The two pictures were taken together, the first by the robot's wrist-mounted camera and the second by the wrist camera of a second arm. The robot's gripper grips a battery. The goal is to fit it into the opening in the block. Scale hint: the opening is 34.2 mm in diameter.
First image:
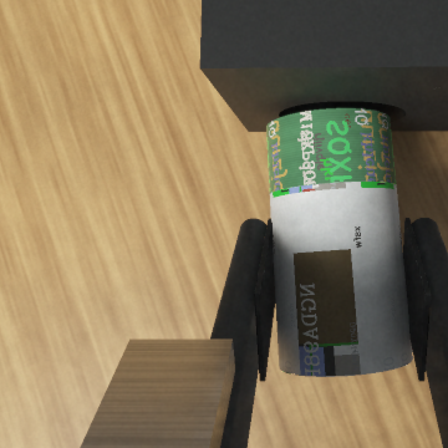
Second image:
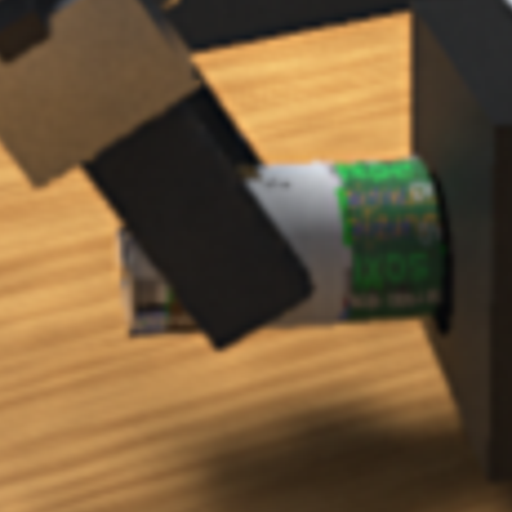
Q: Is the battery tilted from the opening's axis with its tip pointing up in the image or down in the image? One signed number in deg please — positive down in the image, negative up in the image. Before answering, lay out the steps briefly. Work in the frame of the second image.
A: Tip at [420, 238]
50 mm back along its center line: [178, 252]
If it were straight, that would be at [177, 254]
The difference has a component of 1.4 px up in the image
At about 4.97 px/mm, that's 1.4 / 4.97 = 0.3 mm
Its tail end leans asin(0.3 / 50) = 0° that way
=> 0

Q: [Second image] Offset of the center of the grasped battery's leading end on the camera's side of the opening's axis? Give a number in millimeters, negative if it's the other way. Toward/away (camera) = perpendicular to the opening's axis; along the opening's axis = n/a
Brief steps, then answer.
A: The second image: tip at [420, 238], opening at [436, 252]
The first image: tip at [327, 123], opening at [342, 115]
Let g be the gap along the axis, d the offset away from the second image's camera, and s the offset downward in the second image
s ≈ -3.0 mm
In the second image it looks 2.8 mm out along the axis: 0.98 g + 0.19 d = 2.8
In the first image it looks -3.8 mm across the axis (right is positive): -0.91 d + 0.41 s = -3.8
Solving: g = 2.3 mm, d = 2.8 mm
=> -2.8

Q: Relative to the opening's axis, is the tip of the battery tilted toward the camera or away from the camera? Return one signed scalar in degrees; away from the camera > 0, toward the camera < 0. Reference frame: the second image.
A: 4

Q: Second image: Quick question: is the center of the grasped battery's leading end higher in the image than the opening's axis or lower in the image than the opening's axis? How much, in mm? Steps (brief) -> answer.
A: Tip at [420, 238], opening at [436, 252]
Gap along the axis ≈ 2.4 mm
Pushed straight in, it lands at [432, 237]
Its miss has a component of 15.0 px up in the image
Scale that way ≈ 4.95 px/mm
Offset = 15.0 / 4.95 = 3.0 mm
=> Higher, 3.0 mm
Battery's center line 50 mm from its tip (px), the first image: [342, 317]
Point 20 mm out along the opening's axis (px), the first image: [342, 189]
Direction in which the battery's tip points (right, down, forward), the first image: [-0.07, -0.98, 0.19]
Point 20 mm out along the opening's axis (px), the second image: [338, 258]
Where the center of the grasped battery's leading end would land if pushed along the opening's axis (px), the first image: [327, 114]

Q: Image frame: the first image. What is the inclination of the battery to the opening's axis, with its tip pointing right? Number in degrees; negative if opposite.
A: -4
